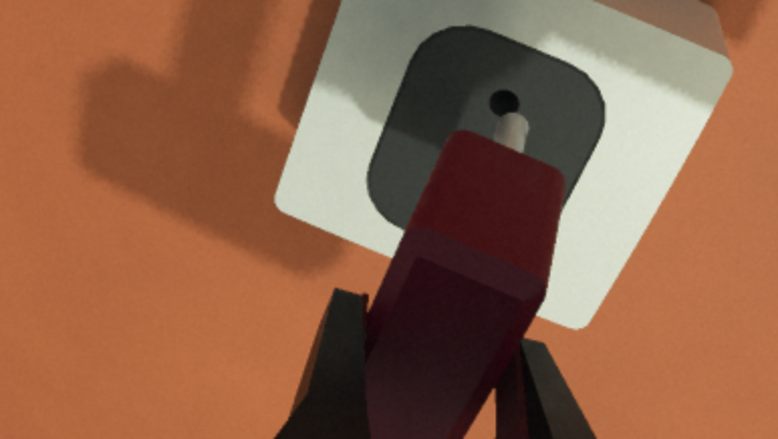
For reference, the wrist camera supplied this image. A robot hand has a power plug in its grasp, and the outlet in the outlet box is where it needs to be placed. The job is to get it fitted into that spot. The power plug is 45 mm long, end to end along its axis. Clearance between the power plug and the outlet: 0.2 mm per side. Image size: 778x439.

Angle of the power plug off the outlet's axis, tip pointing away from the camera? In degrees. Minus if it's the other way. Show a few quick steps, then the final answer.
If it were straight, the power plug would be seen about 31° from end-on
It's seen about 29° from end-on
Its back end leans 31 - 29 = 2° nearer to the camera, so its tip points further from the camera
Final answer: 2

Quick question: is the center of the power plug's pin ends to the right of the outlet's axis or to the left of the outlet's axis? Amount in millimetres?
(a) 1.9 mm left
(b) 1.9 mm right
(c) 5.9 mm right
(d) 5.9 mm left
b

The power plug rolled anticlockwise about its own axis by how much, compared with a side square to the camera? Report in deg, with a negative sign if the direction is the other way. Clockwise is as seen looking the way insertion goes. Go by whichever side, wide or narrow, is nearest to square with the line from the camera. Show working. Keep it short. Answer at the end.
Across its tip, its midline runs from [474, 174] to [501, 186]
Square to the camera, that would run from [473, 176] to [501, 185]
So it's rolled about 6° clockwise
Final answer: -6

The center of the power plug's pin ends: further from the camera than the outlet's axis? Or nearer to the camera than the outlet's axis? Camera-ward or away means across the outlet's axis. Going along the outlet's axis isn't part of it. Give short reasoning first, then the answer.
Tip at [487, 180], outlet at [481, 152]
Gap along the axis ≈ 15.9 mm
Pushed straight in, it lands at [500, 129]
Its miss has a component of 26.5 px nearer to the camera
Scale that way ≈ 5.53 px/mm
Offset = 26.5 / 5.53 = 4.8 mm
Final answer: Nearer

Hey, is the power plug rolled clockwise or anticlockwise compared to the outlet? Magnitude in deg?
0 deg

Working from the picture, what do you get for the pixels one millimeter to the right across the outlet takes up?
6.3

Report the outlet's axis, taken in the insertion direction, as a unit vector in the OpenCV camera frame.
[0.21, -0.36, 0.91]

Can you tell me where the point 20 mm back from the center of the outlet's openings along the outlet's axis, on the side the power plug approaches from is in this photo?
[463, 219]

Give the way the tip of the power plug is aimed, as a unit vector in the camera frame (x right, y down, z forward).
[0.24, -0.30, 0.92]

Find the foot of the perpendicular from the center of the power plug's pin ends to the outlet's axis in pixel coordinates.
[467, 204]

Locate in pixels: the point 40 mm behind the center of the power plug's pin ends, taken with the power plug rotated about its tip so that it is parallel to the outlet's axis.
[440, 365]
